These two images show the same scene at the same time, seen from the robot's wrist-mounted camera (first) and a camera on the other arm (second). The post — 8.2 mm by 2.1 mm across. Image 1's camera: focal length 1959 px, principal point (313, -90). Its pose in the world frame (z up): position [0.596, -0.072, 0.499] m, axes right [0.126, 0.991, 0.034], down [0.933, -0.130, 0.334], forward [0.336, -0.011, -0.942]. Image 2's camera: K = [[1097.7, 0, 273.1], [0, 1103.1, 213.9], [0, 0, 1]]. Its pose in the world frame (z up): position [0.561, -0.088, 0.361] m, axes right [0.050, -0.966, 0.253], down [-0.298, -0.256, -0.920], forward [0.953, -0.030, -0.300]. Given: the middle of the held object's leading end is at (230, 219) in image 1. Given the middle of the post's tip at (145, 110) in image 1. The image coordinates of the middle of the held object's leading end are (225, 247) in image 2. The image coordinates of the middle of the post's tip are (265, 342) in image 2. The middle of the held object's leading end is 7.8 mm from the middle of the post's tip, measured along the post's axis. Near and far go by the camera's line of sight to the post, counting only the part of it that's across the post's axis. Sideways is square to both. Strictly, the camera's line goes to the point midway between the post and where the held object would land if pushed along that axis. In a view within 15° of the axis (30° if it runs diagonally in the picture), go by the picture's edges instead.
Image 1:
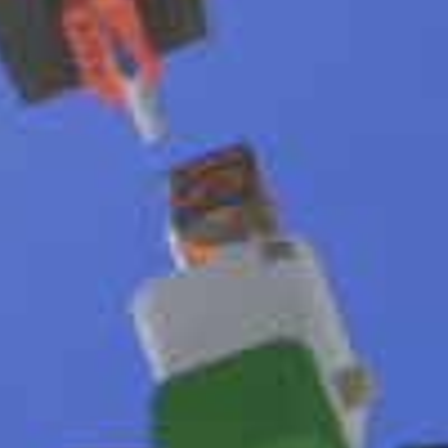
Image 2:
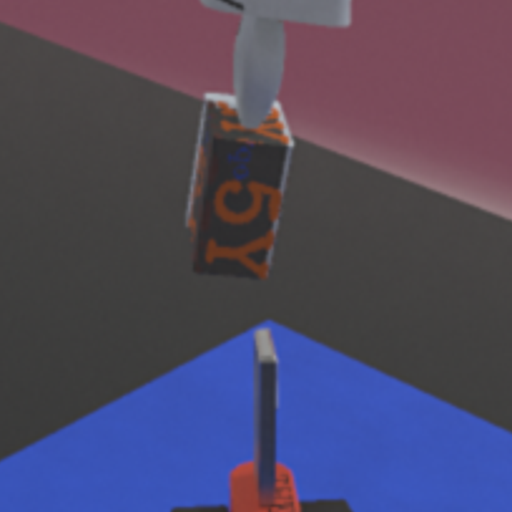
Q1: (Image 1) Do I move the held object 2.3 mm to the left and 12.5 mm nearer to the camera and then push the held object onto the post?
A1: No. Swing the held object's back end 7 degrees to the right and 7 degrees further from the camera, pivoting on its leading end. Then make that move, and push it straight on.
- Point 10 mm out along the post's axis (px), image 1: (163, 143)
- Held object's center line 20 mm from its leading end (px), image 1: (241, 294)
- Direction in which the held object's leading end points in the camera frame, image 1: [-0.10, -0.21, 0.97]
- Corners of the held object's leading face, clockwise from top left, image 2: (185, 217), (255, 224), (269, 280), (192, 273)
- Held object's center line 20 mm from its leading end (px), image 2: (250, 103)
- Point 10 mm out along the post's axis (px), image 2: (266, 267)
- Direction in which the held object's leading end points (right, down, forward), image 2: [-0.17, 0.90, 0.41]
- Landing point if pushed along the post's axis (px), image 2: (226, 302)
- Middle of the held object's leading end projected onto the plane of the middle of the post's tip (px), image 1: (214, 191)
